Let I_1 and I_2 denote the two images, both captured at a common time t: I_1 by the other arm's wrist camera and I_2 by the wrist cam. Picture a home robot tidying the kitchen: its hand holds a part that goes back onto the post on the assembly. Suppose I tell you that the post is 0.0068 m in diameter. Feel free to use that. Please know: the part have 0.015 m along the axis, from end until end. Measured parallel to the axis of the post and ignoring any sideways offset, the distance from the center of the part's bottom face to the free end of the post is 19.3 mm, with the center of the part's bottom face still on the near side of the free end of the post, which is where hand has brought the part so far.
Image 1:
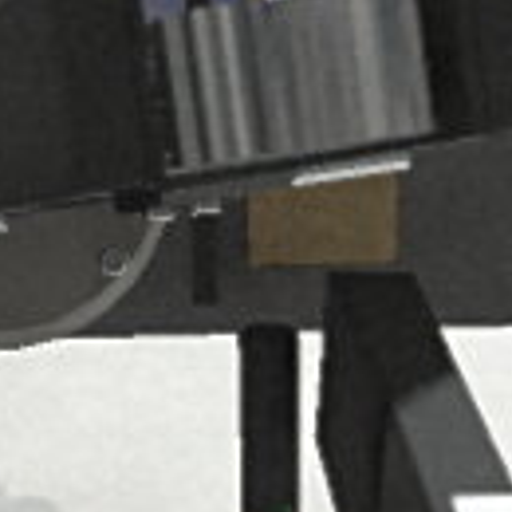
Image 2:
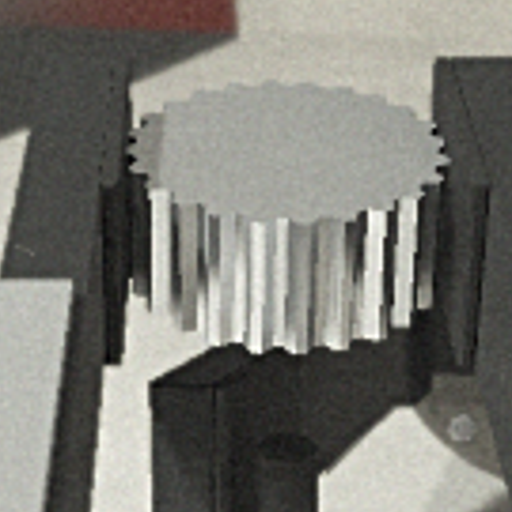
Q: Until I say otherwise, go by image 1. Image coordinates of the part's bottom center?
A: (272, 156)
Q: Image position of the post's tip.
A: (268, 328)
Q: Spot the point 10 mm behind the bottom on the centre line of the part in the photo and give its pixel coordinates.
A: (259, 61)
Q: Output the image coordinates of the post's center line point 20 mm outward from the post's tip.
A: (265, 147)
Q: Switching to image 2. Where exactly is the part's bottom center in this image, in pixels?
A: (283, 267)
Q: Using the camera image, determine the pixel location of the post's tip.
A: (286, 442)
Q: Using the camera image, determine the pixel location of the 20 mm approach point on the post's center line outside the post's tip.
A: (283, 266)
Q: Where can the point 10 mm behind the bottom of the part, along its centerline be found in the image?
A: (285, 185)
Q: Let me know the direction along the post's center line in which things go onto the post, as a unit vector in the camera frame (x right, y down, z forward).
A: [0.03, 0.98, 0.22]
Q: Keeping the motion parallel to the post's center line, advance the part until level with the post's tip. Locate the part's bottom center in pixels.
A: (286, 435)
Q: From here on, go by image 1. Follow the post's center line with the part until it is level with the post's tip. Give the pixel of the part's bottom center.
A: (275, 333)
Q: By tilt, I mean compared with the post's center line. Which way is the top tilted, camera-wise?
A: Away from the camera.
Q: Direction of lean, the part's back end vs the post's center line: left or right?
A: left
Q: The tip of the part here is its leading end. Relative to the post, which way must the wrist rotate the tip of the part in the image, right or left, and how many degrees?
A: Left, 7 degrees
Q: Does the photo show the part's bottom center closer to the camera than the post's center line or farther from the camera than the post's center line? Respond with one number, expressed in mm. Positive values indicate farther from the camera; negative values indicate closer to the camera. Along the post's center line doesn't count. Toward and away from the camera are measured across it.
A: -1.8
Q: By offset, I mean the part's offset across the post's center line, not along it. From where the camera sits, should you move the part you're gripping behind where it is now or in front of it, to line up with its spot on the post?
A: Behind
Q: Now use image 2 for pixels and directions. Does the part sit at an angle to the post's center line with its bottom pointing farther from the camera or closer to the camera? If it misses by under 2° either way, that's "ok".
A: farther
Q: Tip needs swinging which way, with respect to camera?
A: Toward the camera.
